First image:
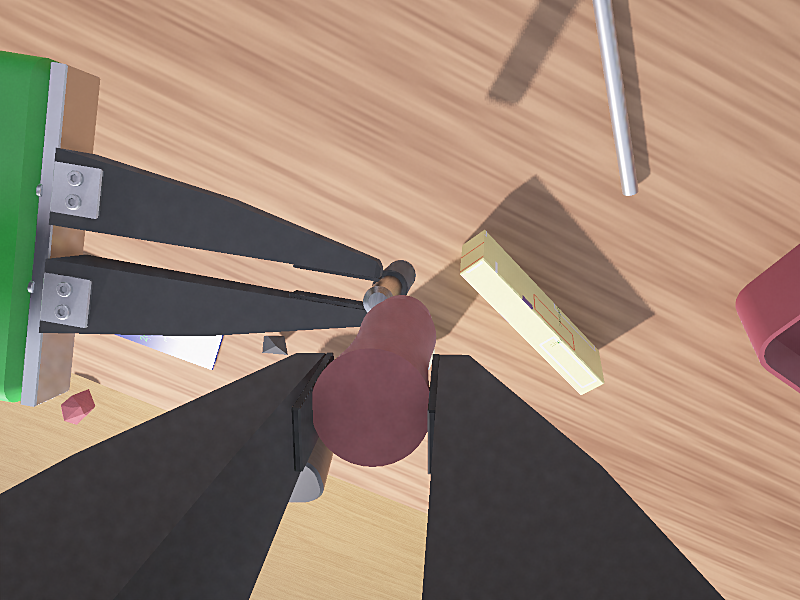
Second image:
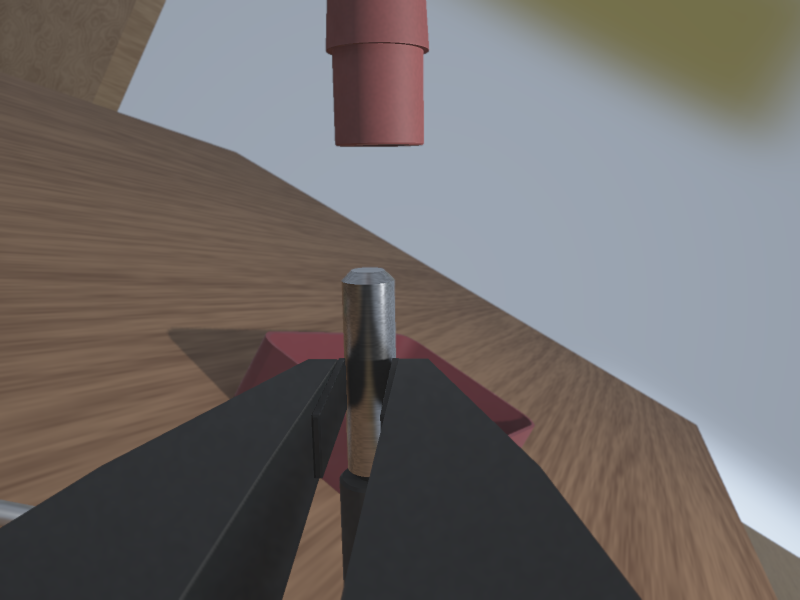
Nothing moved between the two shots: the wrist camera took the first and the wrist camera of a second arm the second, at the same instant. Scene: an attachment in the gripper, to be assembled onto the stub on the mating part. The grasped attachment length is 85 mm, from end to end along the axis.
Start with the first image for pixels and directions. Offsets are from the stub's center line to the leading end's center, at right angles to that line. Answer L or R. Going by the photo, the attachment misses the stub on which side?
R
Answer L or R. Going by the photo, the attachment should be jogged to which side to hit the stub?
L
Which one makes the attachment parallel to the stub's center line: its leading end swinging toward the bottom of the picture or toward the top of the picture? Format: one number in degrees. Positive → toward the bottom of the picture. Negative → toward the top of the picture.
0
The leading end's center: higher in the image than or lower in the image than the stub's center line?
lower
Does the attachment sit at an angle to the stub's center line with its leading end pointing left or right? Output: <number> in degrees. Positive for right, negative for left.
-1
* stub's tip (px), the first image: (378,302)
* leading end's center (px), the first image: (401,325)
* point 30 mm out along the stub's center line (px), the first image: (366,315)
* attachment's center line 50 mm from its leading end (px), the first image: (387,363)
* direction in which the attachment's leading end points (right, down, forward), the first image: [0.05, -0.13, 0.99]
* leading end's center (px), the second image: (379,145)
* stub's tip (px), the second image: (367,269)
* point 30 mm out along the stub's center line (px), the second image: (363,110)
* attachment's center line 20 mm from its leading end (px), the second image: (377,41)
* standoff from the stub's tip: 23.8 mm
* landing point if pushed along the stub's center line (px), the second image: (382,262)
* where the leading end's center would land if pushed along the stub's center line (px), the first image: (407,313)
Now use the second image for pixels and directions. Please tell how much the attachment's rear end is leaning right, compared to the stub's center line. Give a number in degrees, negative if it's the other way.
0
